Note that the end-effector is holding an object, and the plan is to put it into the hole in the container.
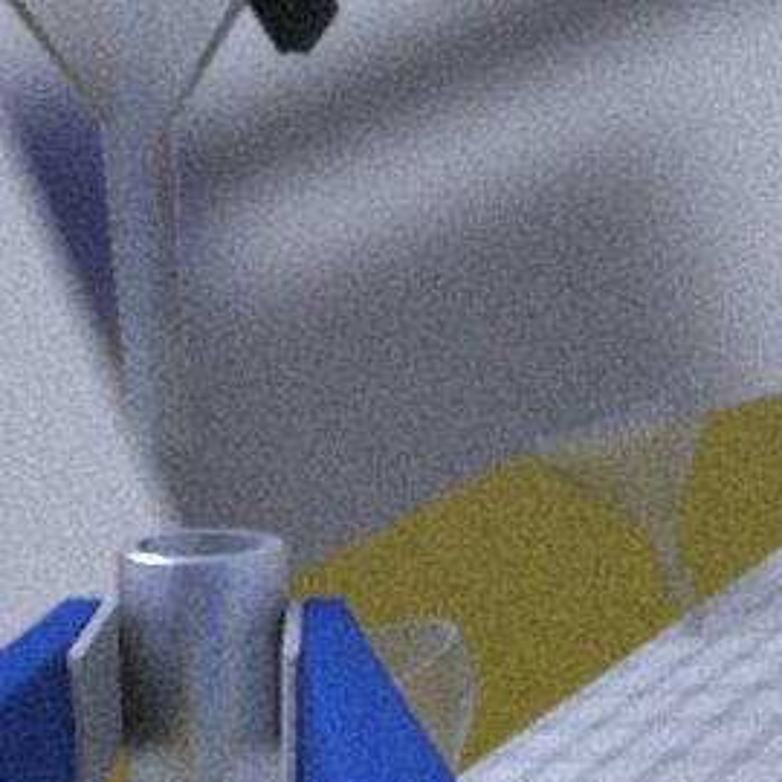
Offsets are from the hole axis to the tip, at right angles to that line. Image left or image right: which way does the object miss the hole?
Image left

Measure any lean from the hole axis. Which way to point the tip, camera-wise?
Away from the camera.

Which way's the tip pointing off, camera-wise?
Toward the camera.

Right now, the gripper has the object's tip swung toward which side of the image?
Right

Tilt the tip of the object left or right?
Left

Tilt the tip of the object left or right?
Left

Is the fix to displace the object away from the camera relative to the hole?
No

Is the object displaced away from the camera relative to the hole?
Yes

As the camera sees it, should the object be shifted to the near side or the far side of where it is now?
the near side
